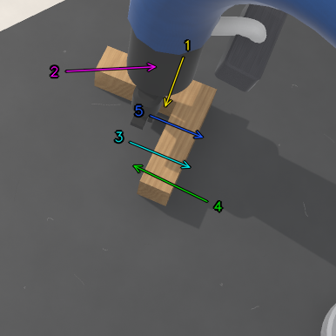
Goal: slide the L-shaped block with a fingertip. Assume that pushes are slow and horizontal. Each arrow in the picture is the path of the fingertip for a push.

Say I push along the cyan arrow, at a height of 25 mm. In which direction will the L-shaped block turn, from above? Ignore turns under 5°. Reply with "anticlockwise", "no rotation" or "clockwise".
anticlockwise
